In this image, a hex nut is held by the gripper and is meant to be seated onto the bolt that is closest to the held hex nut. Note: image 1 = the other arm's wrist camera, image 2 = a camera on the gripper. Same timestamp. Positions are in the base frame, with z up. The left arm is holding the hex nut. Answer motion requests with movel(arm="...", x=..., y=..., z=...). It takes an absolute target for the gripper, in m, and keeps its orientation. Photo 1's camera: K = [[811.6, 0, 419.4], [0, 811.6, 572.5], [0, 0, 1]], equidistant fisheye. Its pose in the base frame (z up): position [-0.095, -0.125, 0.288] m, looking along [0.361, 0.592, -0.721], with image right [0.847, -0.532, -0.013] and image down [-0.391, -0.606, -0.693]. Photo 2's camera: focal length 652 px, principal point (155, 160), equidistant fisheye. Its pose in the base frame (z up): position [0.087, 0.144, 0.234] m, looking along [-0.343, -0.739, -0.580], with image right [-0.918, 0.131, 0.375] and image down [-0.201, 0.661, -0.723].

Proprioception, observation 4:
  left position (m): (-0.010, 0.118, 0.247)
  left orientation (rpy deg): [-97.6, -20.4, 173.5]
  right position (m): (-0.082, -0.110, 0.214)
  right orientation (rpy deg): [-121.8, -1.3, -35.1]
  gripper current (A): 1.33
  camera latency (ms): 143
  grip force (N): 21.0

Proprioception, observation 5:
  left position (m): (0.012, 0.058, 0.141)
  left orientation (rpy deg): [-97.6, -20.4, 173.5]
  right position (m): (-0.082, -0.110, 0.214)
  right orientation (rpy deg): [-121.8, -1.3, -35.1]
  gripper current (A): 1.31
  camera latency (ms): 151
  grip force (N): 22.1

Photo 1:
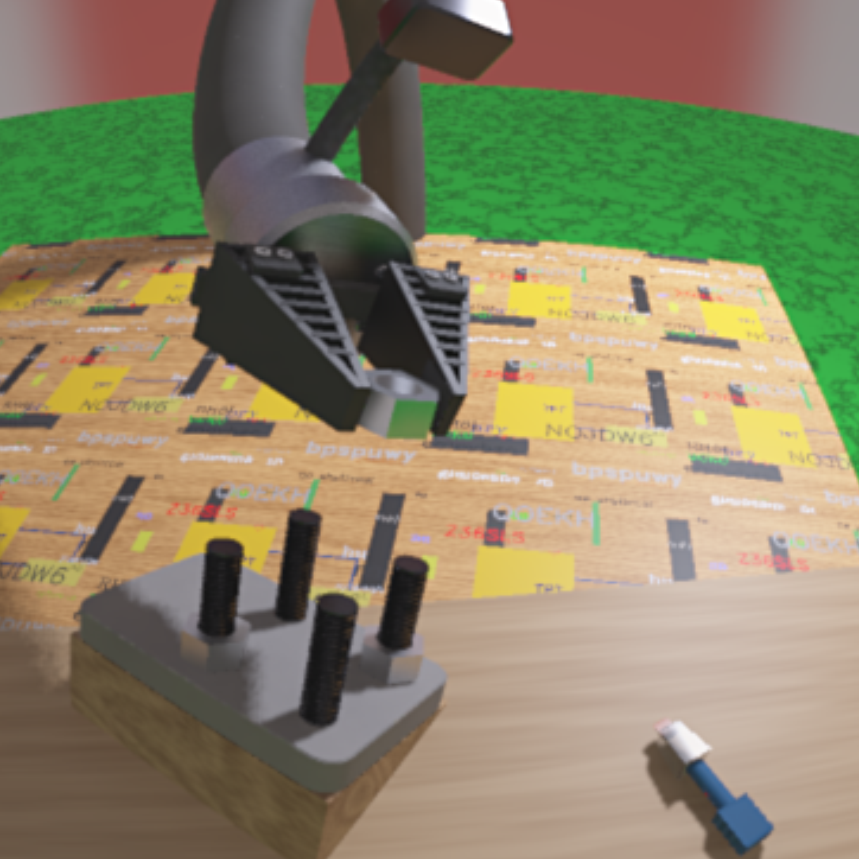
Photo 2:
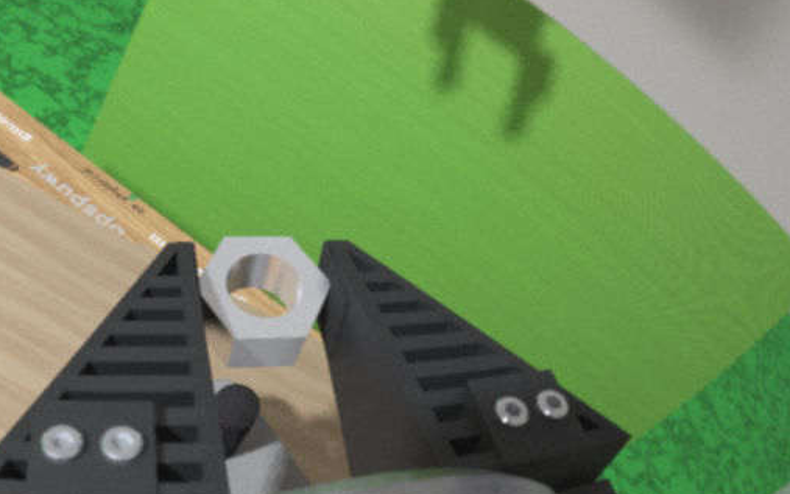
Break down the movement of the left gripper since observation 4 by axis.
(0.022, -0.060, -0.106)

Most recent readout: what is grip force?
22.1 N
